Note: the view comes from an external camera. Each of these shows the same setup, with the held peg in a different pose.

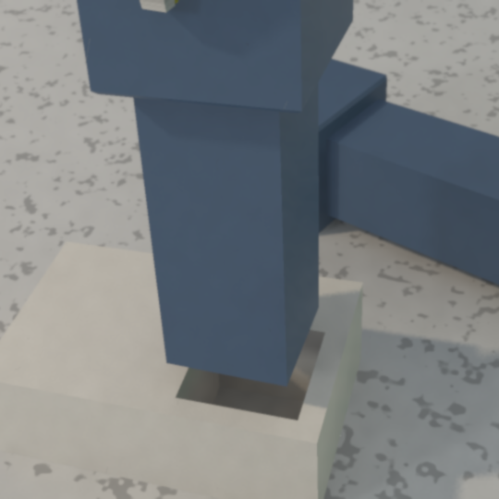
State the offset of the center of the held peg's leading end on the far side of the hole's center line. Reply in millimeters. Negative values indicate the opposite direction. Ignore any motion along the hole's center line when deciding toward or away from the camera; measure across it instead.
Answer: 2.3
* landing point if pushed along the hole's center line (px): x=246, y=357
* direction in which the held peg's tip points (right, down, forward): [0.08, 0.81, 0.58]

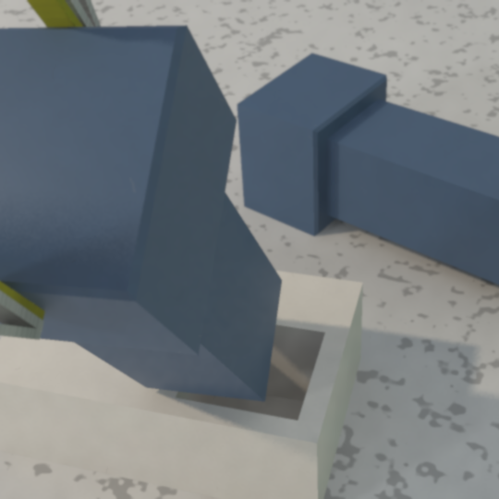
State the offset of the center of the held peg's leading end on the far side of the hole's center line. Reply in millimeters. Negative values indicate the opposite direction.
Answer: 0.6
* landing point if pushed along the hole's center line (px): x=217, y=365
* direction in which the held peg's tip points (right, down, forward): [0.29, 0.33, 0.90]

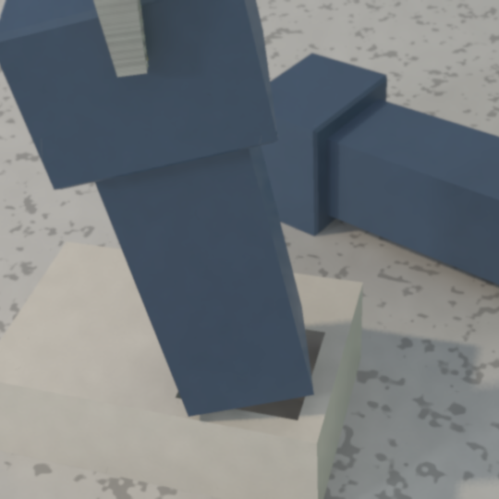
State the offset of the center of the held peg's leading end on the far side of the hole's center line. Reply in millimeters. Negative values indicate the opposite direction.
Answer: -3.0
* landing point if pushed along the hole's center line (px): x=248, y=373
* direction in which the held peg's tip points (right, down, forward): [0.26, 0.74, 0.62]

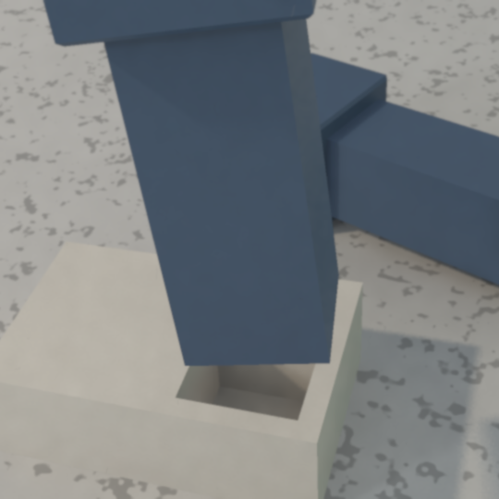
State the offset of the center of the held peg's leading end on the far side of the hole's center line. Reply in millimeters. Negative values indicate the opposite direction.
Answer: -16.9
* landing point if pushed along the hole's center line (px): x=270, y=416
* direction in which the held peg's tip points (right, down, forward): [0.19, 0.82, 0.54]

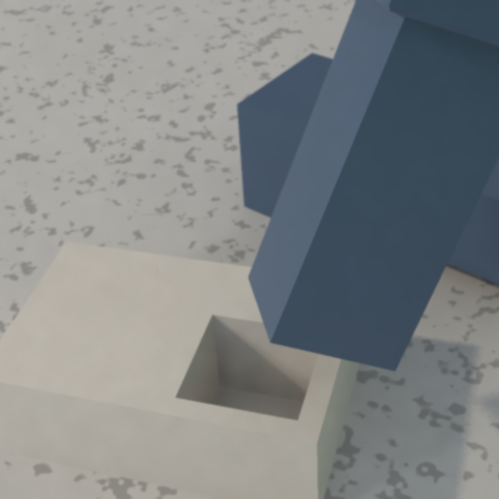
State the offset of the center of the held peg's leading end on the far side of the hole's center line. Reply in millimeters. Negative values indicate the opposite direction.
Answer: -5.4
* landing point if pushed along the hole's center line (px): x=318, y=378
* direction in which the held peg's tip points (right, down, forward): [-0.31, 0.87, 0.40]

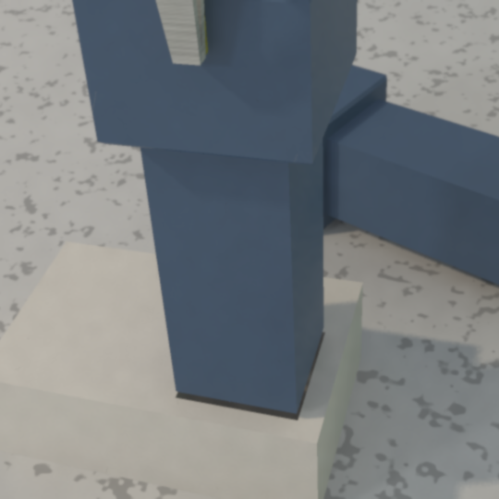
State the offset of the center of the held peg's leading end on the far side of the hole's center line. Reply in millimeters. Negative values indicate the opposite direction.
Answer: 0.0
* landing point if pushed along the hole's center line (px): x=252, y=364
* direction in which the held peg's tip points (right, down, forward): [0.10, 0.78, 0.62]

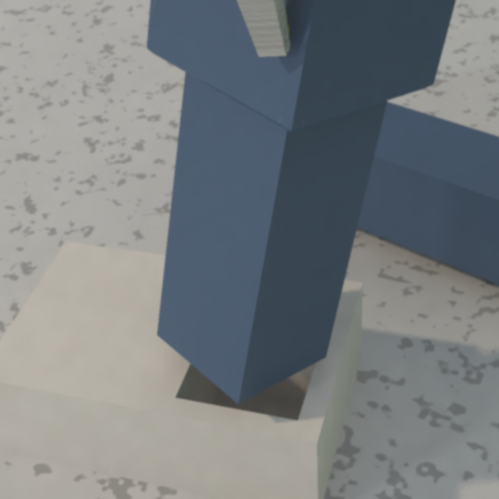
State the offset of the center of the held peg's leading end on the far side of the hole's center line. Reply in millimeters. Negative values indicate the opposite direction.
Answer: 1.2
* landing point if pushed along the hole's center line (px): x=242, y=361
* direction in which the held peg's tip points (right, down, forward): [-0.10, 0.83, 0.55]

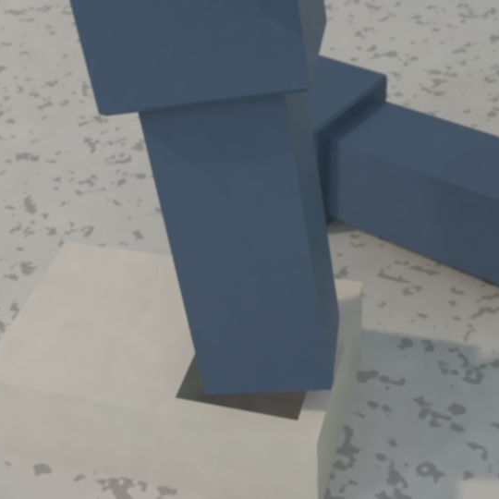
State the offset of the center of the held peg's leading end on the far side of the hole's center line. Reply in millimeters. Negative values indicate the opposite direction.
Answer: -1.8
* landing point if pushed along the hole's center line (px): x=275, y=368
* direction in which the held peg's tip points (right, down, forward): [0.20, 0.87, 0.46]
